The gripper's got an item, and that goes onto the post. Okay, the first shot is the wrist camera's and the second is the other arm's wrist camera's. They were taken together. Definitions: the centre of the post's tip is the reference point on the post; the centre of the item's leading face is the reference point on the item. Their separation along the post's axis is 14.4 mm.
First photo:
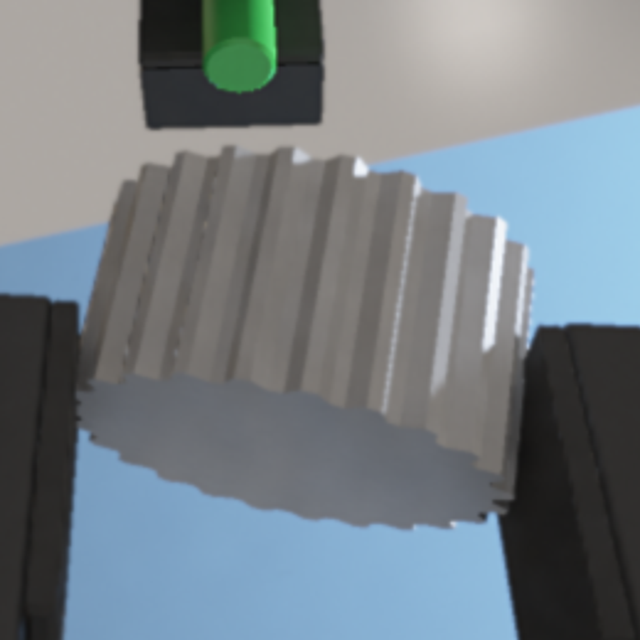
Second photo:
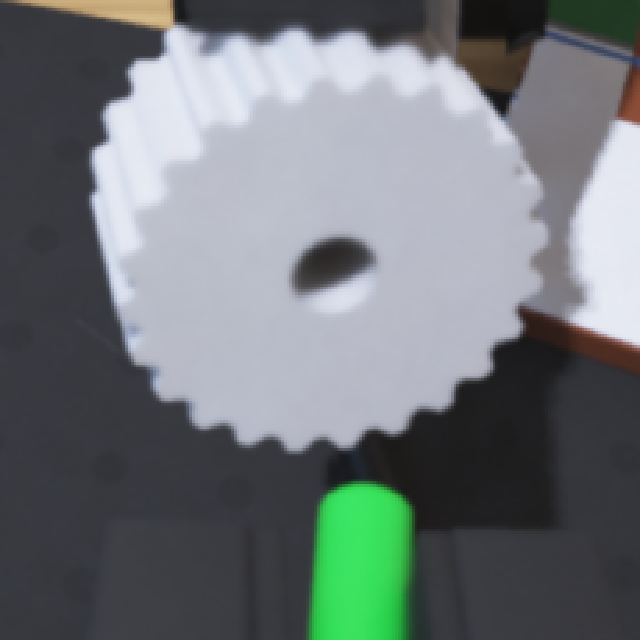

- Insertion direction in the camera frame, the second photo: [-0.15, 0.66, -0.73]
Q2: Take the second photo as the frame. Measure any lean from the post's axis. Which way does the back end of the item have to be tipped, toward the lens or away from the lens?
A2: Toward the lens
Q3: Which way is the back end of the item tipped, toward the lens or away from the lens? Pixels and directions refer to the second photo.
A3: Away from the lens
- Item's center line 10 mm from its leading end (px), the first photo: [292, 391]
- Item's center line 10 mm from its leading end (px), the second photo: [299, 198]
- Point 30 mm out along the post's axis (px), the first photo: [250, 423]
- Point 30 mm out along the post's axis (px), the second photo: [385, 178]
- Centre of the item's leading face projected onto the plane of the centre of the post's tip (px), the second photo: [319, 450]
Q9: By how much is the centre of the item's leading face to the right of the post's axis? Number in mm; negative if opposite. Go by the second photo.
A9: -2.9
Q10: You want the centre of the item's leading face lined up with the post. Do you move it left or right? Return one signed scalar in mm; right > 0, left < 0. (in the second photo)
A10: 2.9
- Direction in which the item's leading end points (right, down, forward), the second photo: [0.13, 0.49, -0.86]
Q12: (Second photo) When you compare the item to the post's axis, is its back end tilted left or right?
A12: Left
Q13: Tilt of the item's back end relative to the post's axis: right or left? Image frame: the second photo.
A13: Left
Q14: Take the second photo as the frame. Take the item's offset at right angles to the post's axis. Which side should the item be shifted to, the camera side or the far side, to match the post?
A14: The far side, 4.9 mm.
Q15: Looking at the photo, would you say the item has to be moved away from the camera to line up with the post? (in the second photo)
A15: Yes
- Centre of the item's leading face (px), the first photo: [317, 247]
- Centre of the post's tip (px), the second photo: [366, 510]
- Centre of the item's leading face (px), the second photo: [335, 275]
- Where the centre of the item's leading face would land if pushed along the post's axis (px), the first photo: [305, 97]
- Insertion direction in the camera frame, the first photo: [0.05, -0.68, 0.73]
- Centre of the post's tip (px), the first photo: [239, 68]
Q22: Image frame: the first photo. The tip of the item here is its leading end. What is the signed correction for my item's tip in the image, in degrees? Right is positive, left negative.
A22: -13°
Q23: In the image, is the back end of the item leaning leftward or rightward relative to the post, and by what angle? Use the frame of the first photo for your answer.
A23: Leftward, 13°
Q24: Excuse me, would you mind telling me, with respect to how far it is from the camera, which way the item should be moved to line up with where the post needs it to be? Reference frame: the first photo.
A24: Nearer the camera
